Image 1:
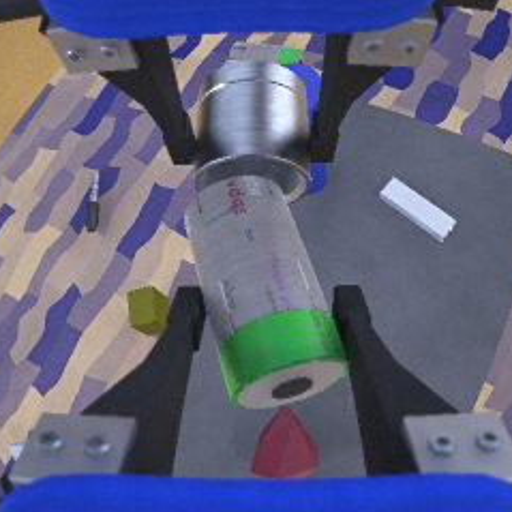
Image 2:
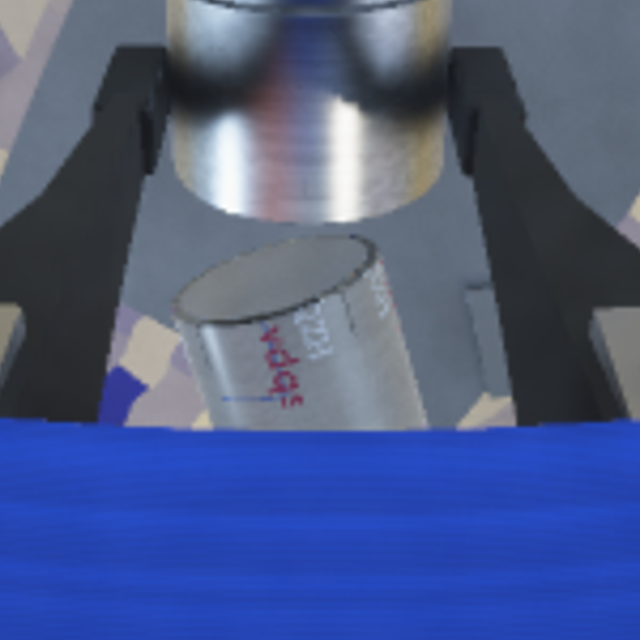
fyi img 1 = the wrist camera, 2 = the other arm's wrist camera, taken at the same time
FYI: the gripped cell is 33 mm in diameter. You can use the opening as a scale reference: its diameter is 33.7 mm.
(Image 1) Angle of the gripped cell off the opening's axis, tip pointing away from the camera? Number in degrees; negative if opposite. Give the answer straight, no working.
14
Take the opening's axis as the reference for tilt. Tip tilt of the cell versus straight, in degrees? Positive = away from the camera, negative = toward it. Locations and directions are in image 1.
+14°
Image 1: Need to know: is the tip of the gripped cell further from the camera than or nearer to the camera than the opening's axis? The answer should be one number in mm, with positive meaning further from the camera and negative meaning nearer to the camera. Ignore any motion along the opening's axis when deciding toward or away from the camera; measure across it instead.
-11
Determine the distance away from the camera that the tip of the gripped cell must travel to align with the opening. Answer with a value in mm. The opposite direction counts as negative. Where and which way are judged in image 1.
11
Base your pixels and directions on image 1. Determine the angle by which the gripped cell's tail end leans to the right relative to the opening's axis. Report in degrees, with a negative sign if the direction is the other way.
15
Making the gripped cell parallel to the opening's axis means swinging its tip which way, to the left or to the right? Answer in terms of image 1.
right
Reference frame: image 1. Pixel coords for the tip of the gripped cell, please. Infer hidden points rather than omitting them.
(234, 210)
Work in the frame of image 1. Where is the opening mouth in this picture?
(252, 186)
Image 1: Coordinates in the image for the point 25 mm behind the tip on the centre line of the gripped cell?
(255, 274)
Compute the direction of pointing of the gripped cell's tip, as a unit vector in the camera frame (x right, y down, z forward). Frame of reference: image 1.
[-0.27, -0.82, 0.51]
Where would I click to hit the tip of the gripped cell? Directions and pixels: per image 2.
(273, 275)
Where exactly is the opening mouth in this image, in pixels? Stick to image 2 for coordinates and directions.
(308, 157)
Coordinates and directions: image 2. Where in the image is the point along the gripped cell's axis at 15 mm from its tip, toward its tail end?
(300, 360)
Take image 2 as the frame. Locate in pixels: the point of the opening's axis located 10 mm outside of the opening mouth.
(308, 213)
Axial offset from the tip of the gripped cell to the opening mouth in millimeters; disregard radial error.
15 mm
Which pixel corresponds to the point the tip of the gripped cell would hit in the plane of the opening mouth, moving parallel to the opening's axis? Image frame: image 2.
(272, 191)
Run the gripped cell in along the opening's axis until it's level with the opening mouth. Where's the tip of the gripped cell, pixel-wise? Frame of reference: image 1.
(235, 170)
